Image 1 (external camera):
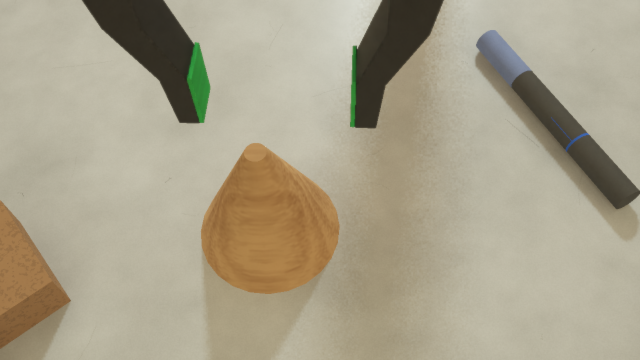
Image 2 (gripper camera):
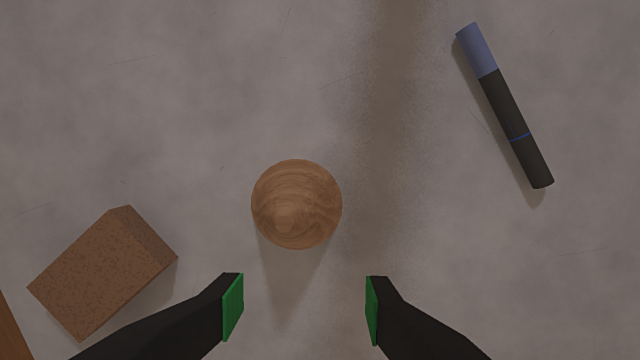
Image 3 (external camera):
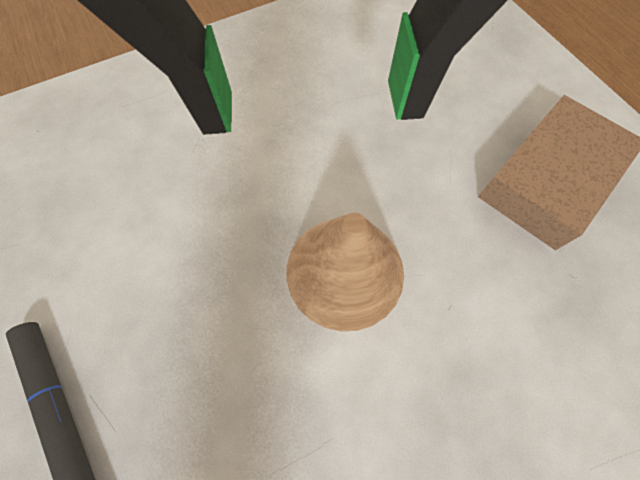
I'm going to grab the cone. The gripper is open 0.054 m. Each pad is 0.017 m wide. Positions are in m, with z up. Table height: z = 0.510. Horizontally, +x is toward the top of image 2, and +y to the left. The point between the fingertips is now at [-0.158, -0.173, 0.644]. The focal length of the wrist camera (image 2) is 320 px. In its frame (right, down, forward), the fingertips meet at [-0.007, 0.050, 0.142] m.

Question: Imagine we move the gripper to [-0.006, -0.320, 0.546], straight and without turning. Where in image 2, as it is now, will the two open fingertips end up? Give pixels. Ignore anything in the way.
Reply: [484, 26] and [562, 26]

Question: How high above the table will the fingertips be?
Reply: 0.036 m

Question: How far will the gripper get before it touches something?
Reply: All the way
